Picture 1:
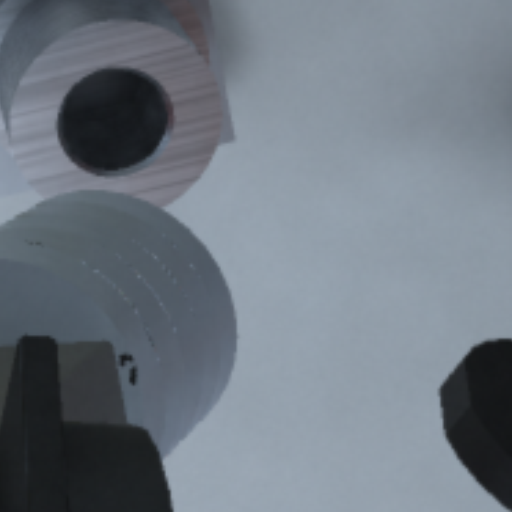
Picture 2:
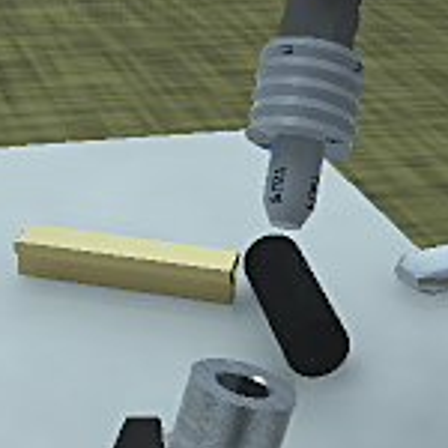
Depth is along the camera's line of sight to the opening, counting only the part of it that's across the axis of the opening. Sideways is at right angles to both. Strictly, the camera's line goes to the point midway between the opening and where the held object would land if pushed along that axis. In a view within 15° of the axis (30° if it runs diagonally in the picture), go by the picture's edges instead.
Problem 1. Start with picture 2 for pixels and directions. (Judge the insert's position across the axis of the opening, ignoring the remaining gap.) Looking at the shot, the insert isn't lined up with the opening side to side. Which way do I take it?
Right
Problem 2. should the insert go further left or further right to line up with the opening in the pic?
further right
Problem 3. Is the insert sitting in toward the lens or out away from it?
in
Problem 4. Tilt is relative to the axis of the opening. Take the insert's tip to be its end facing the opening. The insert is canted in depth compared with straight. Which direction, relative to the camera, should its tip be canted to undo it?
Away from the camera
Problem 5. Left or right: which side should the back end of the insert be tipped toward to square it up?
Right
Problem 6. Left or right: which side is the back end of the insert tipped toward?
Left
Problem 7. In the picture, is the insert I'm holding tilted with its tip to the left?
No
